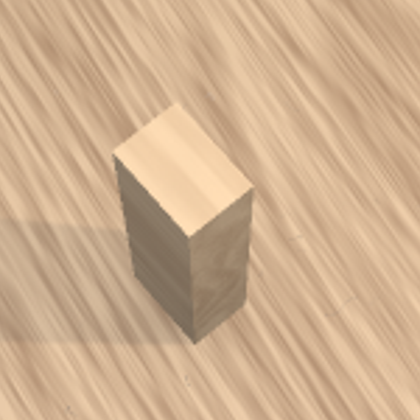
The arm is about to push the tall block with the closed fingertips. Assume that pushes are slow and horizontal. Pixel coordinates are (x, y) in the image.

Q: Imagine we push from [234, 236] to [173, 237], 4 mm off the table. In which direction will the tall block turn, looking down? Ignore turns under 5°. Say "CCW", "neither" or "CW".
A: CCW
